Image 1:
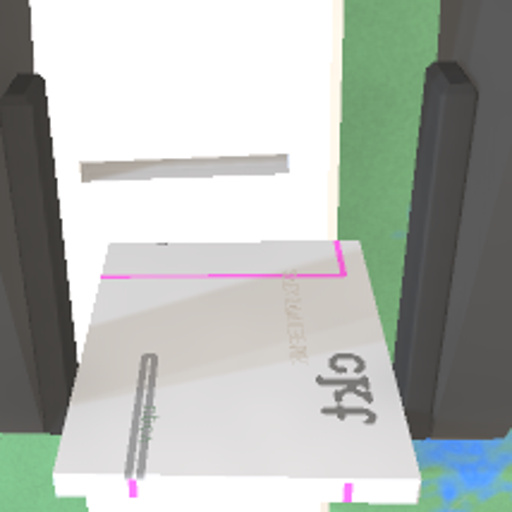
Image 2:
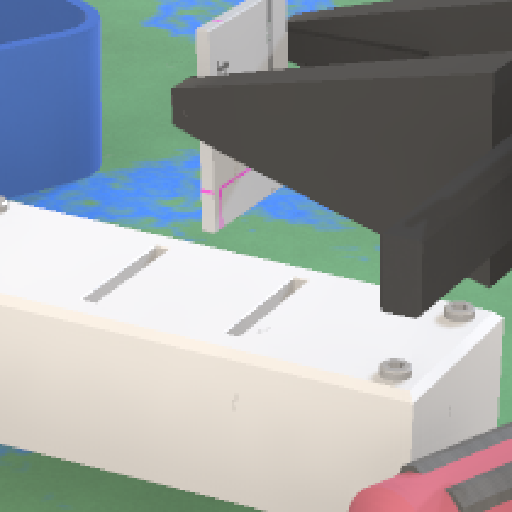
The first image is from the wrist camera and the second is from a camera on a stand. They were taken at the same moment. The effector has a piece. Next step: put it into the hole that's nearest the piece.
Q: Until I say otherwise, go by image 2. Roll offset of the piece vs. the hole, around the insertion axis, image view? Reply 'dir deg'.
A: cw 2
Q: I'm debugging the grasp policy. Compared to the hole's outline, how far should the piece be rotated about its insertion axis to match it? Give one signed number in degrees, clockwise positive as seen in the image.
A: -2°
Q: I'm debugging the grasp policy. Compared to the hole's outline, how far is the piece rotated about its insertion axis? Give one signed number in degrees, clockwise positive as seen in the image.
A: 2°
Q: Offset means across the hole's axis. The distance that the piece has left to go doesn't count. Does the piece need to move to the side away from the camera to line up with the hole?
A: Yes
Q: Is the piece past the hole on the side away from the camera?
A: No
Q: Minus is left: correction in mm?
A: 3.3 mm
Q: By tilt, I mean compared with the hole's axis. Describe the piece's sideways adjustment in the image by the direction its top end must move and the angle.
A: Right, 2°
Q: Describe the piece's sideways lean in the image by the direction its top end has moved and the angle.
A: Left, 2°
